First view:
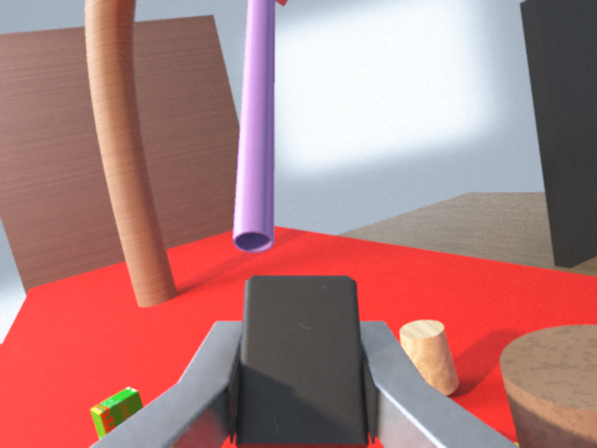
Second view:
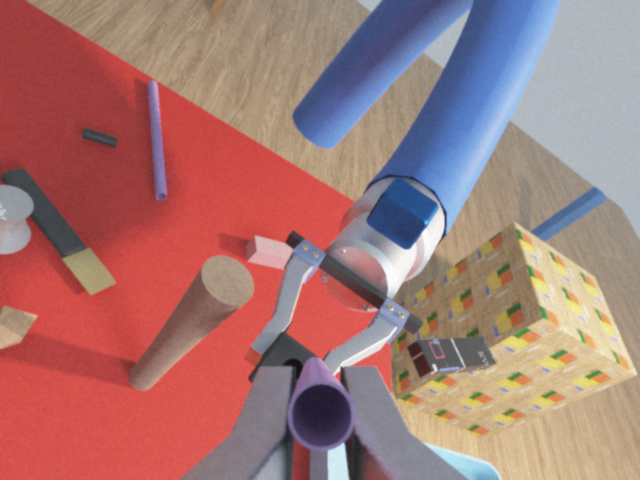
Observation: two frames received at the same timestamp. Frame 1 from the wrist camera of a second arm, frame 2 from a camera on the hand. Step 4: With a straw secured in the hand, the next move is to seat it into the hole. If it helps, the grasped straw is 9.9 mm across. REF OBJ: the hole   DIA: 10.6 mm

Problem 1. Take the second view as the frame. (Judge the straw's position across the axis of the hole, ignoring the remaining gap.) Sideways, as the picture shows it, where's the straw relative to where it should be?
Too far right
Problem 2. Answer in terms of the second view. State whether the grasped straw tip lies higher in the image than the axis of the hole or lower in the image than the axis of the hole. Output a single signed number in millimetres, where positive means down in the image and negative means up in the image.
-1
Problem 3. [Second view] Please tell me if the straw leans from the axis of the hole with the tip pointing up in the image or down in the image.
Up
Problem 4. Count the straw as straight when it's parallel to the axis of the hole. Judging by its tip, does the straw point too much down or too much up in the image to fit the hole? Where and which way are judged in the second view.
up
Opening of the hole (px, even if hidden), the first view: (287, 293)
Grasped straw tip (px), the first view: (253, 242)
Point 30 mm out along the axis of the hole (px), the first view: (288, 193)
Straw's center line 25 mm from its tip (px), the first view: (256, 164)
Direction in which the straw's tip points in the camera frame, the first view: [0.02, 0.83, -0.56]
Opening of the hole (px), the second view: (292, 369)
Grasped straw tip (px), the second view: (314, 368)
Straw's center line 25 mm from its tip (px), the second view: (315, 370)
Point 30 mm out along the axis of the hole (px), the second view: (290, 369)
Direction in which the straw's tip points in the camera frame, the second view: [-0.01, 0.21, 0.98]
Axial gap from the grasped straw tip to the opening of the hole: 11 mm
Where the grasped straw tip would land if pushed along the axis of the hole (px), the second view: (314, 368)
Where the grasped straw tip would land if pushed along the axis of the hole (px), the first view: (251, 282)
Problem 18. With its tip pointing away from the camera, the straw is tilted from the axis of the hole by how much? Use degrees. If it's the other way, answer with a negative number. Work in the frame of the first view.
-2
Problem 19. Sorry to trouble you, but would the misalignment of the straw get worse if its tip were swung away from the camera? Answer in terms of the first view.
No
